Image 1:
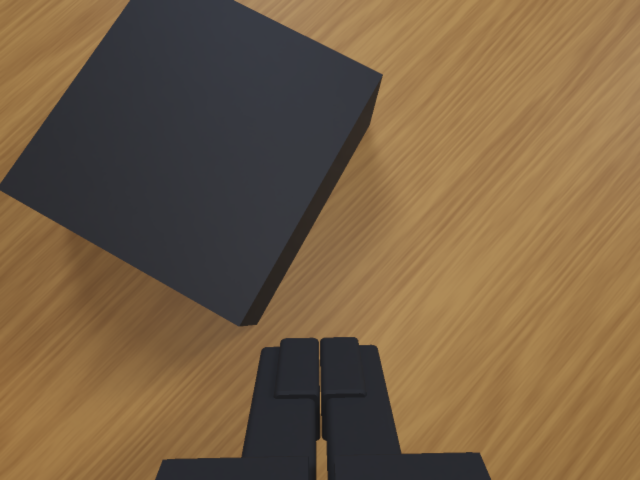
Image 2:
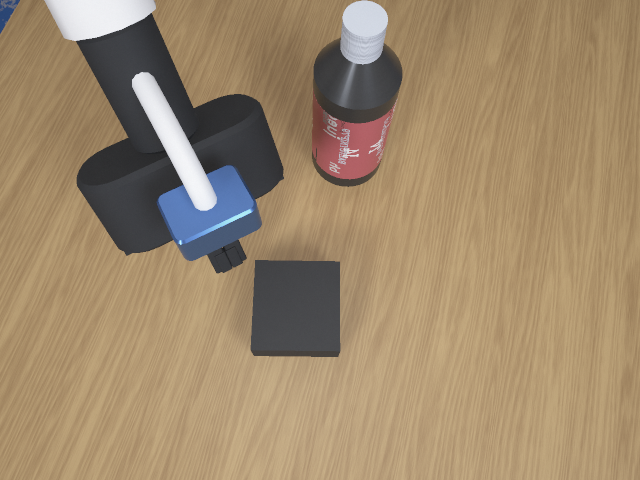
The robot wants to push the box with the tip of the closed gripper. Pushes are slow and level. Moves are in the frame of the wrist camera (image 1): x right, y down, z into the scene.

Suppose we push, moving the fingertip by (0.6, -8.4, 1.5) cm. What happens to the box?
It slides, and turns counterclockwise by about 20° (seen from above).
